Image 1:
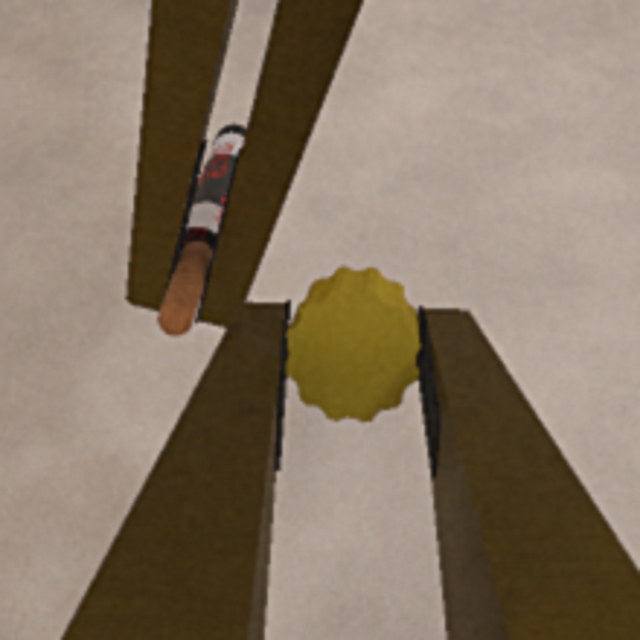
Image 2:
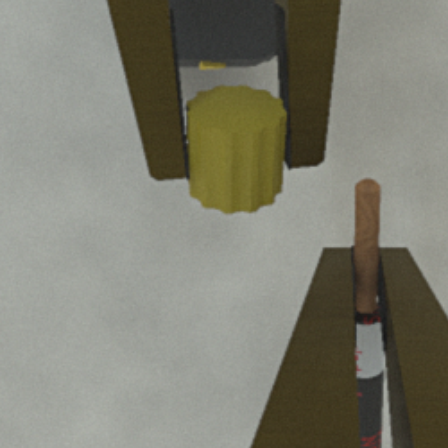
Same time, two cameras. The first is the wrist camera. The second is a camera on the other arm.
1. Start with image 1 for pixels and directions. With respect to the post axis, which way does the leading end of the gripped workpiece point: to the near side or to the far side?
far side

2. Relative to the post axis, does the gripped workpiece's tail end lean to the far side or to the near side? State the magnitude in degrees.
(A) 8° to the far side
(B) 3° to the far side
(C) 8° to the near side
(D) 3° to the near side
C

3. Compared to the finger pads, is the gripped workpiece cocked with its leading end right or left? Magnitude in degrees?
right, 4°

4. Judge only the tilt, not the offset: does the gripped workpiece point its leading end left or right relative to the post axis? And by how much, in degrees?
right, 5°

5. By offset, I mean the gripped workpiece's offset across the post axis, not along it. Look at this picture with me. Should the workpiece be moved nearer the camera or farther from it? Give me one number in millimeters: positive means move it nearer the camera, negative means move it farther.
-4.3 mm

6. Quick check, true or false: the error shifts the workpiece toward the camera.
True
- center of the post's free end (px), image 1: x=174, y=322
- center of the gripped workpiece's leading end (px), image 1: x=356, y=326
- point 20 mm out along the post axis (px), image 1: x=154, y=381
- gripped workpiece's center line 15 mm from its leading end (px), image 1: x=352, y=353
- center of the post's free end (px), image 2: x=367, y=181
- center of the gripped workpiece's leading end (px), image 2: x=235, y=186
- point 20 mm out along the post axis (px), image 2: x=369, y=86
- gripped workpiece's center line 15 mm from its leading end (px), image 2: x=236, y=117
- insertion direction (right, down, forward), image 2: [0.00, 0.90, 0.44]
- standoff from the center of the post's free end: 2.8 mm
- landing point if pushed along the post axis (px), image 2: x=236, y=198
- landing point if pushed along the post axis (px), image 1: x=355, y=318

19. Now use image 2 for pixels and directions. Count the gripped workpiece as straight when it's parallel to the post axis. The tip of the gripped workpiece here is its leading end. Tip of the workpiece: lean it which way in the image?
Right

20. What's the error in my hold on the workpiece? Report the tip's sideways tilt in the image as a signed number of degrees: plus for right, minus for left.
-5°

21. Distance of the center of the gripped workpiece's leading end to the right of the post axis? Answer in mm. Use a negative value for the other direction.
-25.9

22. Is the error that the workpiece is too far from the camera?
No
